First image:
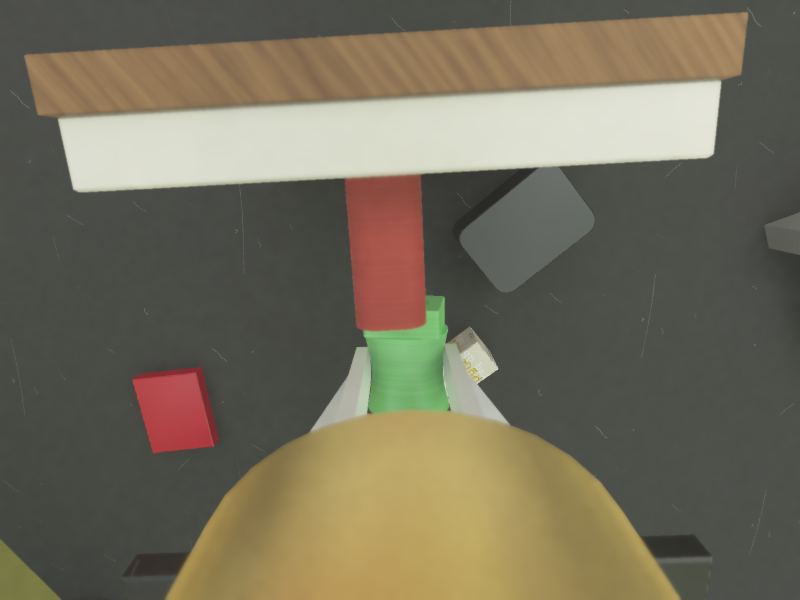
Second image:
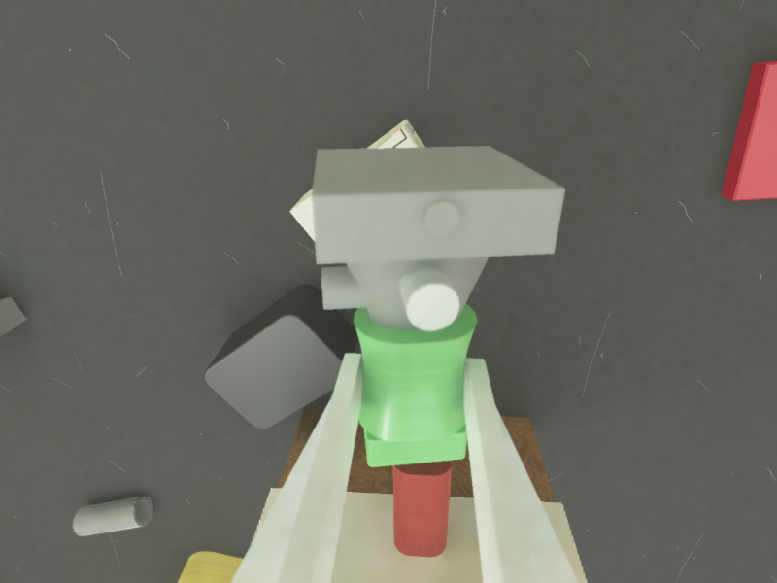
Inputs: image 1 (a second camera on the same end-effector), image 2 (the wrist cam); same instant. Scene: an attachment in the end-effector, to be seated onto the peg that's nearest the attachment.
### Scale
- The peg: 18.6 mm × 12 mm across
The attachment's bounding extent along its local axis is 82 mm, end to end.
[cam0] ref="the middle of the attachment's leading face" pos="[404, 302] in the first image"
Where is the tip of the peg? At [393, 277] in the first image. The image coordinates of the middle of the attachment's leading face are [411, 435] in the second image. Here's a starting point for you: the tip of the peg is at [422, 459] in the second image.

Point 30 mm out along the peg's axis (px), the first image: [398, 351]
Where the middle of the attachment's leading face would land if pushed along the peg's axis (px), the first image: [403, 276]

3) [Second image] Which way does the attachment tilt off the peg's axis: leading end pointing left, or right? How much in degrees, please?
Left, 1°
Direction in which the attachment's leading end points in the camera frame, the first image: [-0.04, -0.97, -0.24]

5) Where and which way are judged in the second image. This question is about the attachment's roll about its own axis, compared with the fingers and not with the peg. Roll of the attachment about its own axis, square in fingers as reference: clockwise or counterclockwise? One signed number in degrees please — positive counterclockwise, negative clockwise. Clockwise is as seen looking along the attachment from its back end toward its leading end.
11
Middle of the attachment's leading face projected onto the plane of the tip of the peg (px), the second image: [411, 459]

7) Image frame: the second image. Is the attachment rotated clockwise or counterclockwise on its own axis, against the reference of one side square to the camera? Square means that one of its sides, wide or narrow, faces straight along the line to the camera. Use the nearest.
Counterclockwise
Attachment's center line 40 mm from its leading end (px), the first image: [408, 398]
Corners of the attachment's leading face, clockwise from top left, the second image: [362, 413], [448, 407], [466, 459], [367, 468]
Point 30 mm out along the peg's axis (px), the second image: [424, 383]
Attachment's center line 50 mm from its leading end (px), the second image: [416, 290]

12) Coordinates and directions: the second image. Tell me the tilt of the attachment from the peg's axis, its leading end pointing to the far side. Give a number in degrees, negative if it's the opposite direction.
1
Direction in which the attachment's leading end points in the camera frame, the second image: [0.00, 0.90, 0.44]

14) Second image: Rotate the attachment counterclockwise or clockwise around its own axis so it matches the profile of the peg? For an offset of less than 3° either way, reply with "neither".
Clockwise

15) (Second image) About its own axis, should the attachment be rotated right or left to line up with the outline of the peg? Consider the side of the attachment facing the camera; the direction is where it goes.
Left

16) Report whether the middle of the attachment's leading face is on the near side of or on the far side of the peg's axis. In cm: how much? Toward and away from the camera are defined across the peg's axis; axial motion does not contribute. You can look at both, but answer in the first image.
Near side, 0.01 cm
